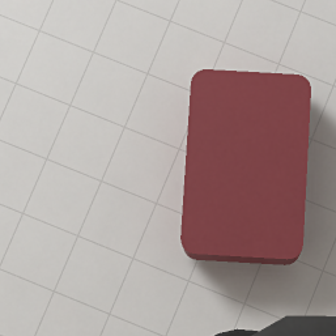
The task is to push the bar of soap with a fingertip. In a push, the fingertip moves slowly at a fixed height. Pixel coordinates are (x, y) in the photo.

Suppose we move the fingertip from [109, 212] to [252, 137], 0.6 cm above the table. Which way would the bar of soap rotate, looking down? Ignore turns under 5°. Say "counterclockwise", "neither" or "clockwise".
clockwise
